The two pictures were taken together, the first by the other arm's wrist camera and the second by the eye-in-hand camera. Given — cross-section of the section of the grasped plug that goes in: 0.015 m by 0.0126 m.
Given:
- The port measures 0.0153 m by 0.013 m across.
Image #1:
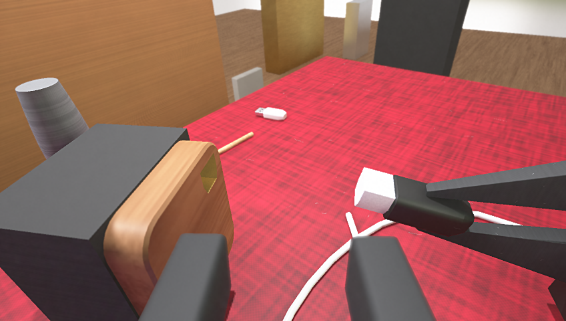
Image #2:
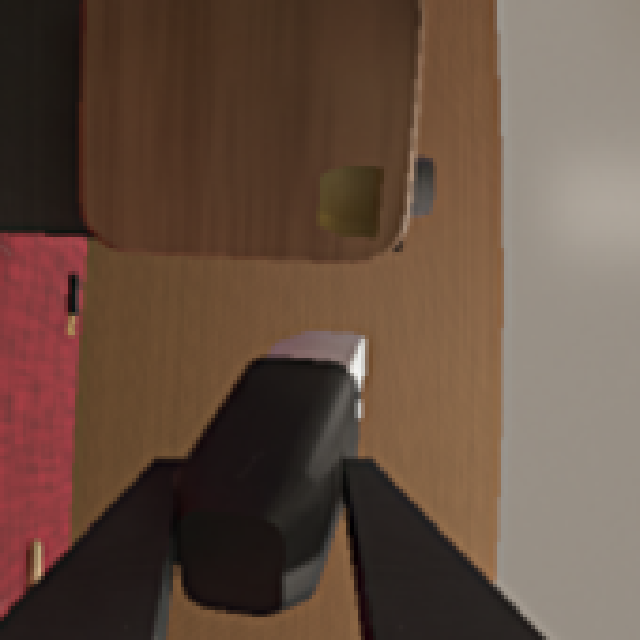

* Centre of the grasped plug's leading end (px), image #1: (359, 188)
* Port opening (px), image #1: (210, 174)
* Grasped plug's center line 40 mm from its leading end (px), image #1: (447, 212)
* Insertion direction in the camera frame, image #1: [-0.98, -0.07, 0.18]
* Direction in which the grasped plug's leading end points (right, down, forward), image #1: [-0.96, -0.26, 0.05]
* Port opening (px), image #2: (350, 201)
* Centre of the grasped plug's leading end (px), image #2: (318, 379)
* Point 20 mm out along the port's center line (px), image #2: (360, 228)
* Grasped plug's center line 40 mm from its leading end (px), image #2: (250, 525)
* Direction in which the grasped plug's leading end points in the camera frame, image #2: [0.23, -0.24, 0.94]
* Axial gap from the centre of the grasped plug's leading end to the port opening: 65 mm
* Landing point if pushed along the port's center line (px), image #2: (301, 246)
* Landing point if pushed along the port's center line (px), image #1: (221, 177)

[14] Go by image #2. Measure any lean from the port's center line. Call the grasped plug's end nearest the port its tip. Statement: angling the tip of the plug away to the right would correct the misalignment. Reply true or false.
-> false

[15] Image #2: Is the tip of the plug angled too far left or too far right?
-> Too far right

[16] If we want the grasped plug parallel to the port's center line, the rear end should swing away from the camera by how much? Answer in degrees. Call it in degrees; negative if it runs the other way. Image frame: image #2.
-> 5

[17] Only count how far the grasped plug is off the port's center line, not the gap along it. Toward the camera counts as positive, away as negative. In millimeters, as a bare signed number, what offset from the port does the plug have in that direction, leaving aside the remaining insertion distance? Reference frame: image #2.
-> -7

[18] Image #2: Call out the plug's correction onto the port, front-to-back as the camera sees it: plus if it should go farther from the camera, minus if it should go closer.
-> -7 mm

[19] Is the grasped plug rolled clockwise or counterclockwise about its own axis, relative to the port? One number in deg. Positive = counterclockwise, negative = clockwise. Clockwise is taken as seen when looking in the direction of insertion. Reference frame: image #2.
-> 3

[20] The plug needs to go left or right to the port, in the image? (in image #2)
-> Right

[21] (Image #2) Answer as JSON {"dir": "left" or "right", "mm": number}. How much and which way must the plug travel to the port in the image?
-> {"dir": "right", "mm": 12}
